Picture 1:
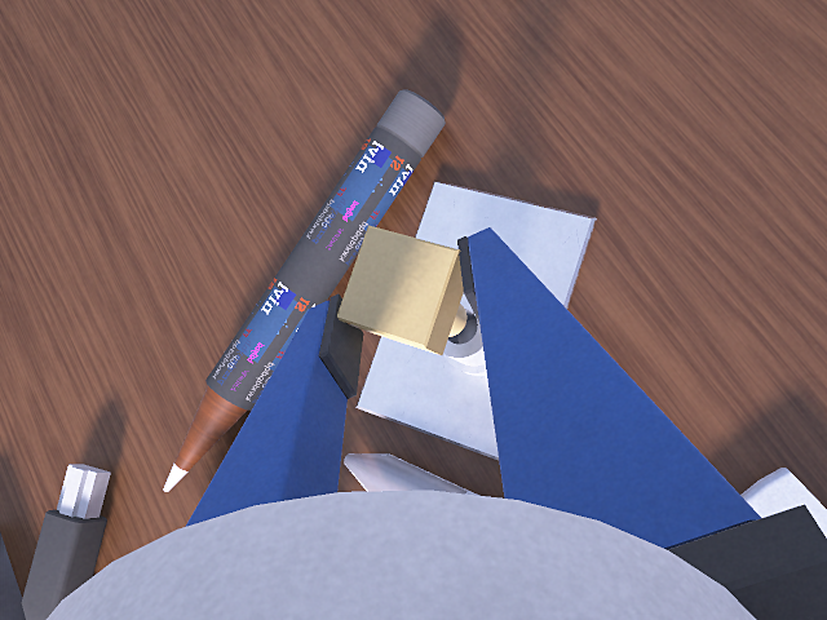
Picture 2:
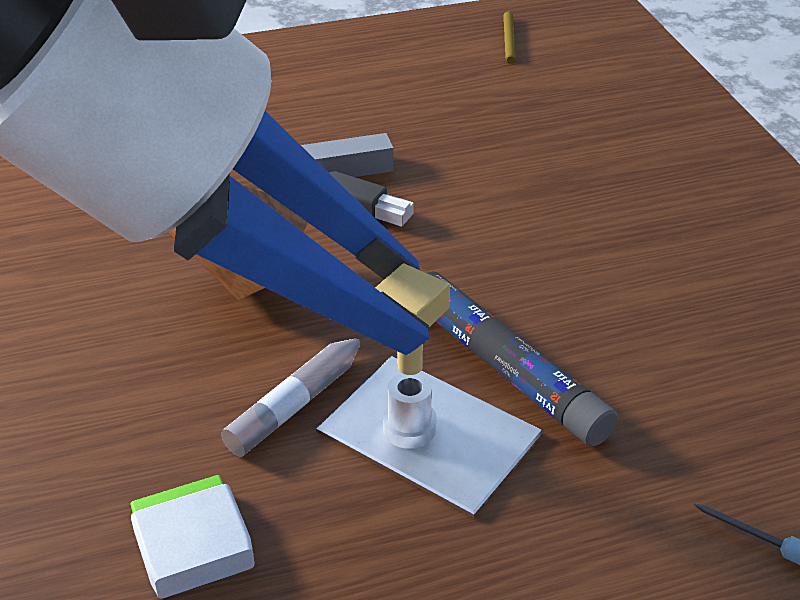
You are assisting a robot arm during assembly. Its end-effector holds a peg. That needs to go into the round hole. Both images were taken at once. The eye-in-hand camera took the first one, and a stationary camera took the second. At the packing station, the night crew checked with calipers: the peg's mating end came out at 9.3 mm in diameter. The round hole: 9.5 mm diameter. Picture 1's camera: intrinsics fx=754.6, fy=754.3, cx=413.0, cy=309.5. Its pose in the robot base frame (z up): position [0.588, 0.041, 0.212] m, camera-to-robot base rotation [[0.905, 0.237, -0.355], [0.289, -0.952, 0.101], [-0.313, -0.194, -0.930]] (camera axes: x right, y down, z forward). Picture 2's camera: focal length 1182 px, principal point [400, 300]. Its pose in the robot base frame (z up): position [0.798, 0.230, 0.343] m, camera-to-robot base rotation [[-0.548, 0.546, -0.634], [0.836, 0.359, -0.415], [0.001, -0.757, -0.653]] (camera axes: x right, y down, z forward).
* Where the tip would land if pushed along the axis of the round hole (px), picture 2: [410, 386]
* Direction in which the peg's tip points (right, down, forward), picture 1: [0.32, 0.18, 0.93]
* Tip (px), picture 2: [410, 366]
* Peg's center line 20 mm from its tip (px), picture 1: [423, 302]
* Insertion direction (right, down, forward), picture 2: [0.00, 0.76, 0.65]
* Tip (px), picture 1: [448, 318]
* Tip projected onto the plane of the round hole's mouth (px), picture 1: [459, 325]
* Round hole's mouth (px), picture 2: [409, 386]
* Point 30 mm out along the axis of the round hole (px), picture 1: [425, 302]
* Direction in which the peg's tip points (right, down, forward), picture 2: [0.01, 0.76, 0.65]
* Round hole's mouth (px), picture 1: [459, 326]
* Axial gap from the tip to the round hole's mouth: 10.7 mm
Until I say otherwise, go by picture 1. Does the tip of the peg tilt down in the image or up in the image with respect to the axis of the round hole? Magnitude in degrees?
1° up
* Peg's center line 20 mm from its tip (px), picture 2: [410, 326]
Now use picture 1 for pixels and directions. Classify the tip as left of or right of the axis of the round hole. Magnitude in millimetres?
0.0 mm
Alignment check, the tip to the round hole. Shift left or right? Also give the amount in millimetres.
0.0 mm
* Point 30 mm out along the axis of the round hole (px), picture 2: [410, 327]
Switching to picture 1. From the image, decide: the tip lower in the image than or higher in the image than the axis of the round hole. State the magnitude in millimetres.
0.0 mm
